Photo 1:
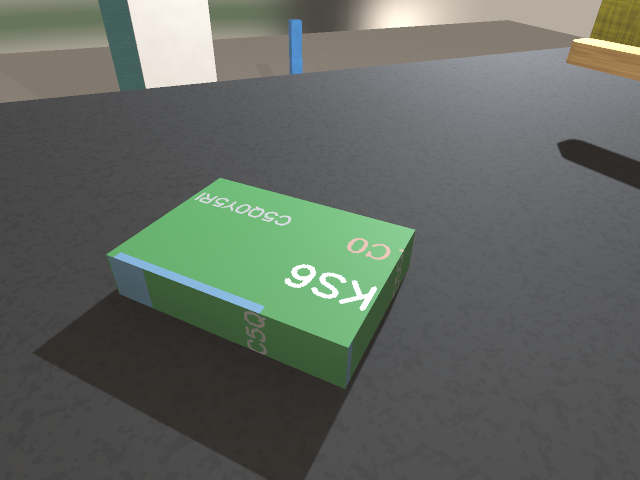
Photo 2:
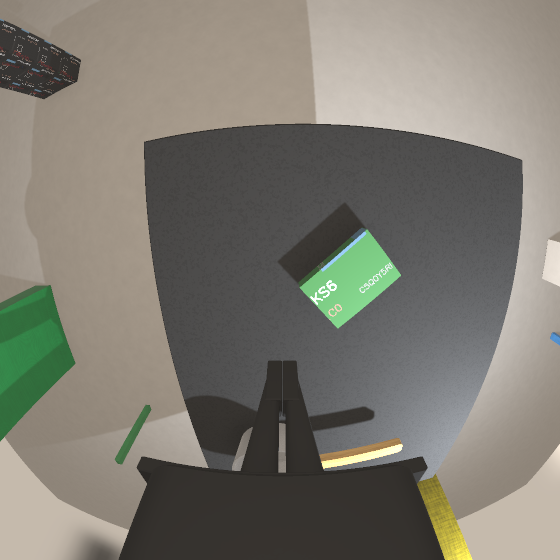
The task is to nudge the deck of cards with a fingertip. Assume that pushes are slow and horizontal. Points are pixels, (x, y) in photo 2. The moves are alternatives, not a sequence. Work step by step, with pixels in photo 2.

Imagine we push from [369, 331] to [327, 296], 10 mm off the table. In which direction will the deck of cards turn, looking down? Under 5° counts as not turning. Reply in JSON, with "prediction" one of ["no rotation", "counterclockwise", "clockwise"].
Center of mass: [350, 278]
Looking along the push, its line passes 32 mm left of the center of mass.
Pushing on the left turns it clockwise.
Answer: {"prediction": "clockwise"}

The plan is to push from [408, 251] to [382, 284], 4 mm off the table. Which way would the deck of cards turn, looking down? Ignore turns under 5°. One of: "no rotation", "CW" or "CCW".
Center of mass: [350, 278]
Looking along the push, its line passes 38 mm left of the center of mass.
Pushing on the left turns it clockwise.
Answer: CW

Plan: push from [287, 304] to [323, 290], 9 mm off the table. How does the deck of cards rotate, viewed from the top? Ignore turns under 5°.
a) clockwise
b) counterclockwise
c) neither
Center of mass: [350, 278]
Looking along the push, its line passes 1 mm right of the center of mass.
That leaves almost no lever to turn it.
Answer: c

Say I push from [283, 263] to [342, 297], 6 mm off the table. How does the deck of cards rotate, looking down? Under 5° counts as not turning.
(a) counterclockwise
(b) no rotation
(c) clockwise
Center of mass: [350, 278]
Looking along the push, its line passes 24 mm right of the center of mass.
Pushing on the right turns it counterclockwise.
Answer: a

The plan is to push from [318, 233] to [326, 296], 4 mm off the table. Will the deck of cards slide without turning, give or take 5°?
Center of mass: [350, 278]
Looking along the push, its line passes 29 mm right of the center of mass.
Pushing on the right turns it counterclockwise.
Answer: No.
